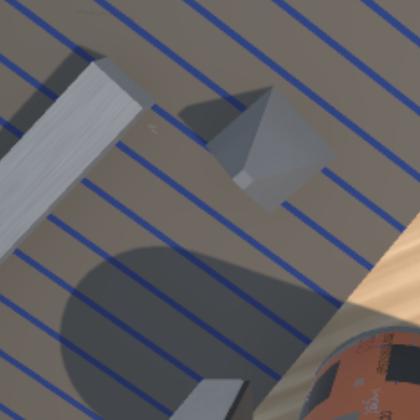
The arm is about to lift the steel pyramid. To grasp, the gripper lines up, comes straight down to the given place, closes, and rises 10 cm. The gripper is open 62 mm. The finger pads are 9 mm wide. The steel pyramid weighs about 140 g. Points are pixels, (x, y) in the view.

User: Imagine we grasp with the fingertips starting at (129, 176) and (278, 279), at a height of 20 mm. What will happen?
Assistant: The fingers miss it, and close on air.
